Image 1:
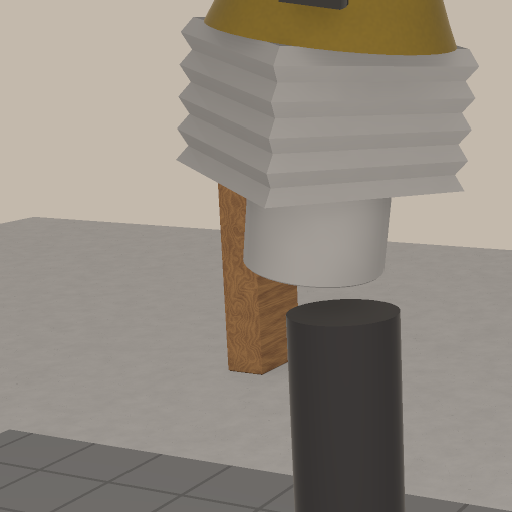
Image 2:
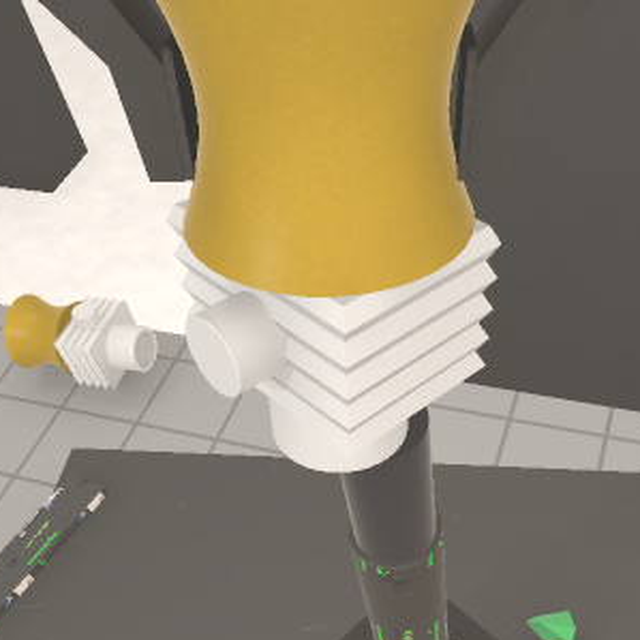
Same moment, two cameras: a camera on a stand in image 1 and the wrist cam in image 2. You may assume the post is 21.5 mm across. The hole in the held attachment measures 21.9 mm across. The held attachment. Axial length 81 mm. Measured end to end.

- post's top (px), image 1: (343, 312)
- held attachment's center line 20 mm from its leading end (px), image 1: (322, 164)

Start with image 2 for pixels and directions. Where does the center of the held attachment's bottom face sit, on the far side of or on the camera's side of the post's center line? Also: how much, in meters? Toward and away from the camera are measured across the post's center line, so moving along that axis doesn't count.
0.006 m to the camera's side
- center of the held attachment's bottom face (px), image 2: (340, 425)

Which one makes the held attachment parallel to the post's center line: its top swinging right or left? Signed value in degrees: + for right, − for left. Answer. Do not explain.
-7

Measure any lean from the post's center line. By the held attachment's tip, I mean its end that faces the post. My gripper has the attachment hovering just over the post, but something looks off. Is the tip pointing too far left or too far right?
Too far left.
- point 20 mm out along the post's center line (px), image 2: (368, 354)
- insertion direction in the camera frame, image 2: [0.10, 0.54, 0.83]
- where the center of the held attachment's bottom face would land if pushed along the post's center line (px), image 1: (315, 303)
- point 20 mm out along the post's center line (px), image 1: (339, 207)

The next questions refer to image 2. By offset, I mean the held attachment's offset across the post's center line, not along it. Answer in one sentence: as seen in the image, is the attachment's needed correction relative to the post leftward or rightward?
Its needed correction is rightward.
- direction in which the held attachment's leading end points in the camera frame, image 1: [-0.12, 0.94, 0.31]

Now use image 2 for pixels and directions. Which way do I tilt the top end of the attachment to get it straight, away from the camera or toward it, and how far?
Toward the camera, 7 degrees

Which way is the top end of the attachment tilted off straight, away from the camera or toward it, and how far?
Away from the camera, 7 degrees
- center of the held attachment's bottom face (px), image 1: (314, 264)
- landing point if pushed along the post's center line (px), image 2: (345, 448)
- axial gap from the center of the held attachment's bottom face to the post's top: 0.008 m
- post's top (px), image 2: (378, 420)
